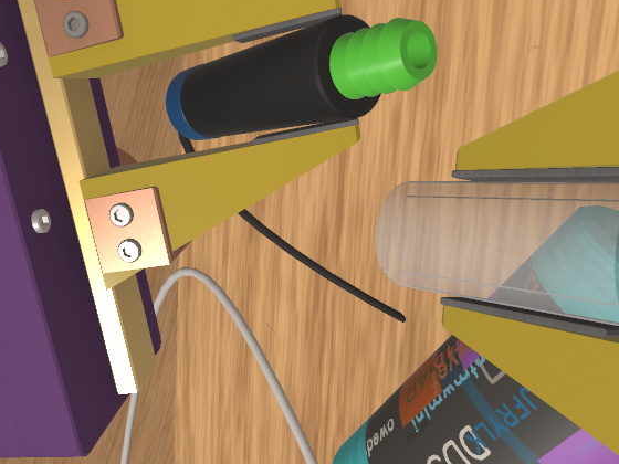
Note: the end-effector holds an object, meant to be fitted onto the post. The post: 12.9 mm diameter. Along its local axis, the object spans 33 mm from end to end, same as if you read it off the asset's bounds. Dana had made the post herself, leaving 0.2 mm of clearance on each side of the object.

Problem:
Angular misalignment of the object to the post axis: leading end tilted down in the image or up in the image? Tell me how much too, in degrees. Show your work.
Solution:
Leading end at (408, 233)
20 mm back along its center line: (532, 244)
If it were straight, that would be at (531, 244)
The difference has a component of 0.7 px down in the image
At about 6.94 px/mm, that's 0.7 / 6.94 = 0.1 mm
Its back end leans asin(0.1 / 20) = 0° that way
Answer: 0 degrees

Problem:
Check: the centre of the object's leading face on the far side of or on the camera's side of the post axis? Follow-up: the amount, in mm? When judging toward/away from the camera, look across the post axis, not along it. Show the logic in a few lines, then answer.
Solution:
Leading end at (408, 233), post at (419, 50)
Gap along the axis ≈ 0.5 mm
Pushed straight on, it lands at (406, 233)
Its miss has a component of 20.1 px towards the camera
Scale that way ≈ 3.71 px/mm
Offset = 20.1 / 3.71 = 5.4 mm
Answer: camera's side, 5.4 mm

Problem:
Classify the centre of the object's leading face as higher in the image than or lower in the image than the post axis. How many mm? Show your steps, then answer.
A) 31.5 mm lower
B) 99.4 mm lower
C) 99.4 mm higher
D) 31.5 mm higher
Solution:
Leading end at (408, 233), post at (419, 50)
Gap along the axis ≈ 0.5 mm
Pushed straight on, it lands at (406, 233)
Its miss has a component of 181.9 px down in the image
Scale that way ≈ 5.77 px/mm
Offset = 181.9 / 5.77 = 31.5 mm
Answer: A

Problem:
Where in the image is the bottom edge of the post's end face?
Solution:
(420, 79)

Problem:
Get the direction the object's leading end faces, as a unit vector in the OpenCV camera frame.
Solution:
[-0.52, -0.05, 0.85]
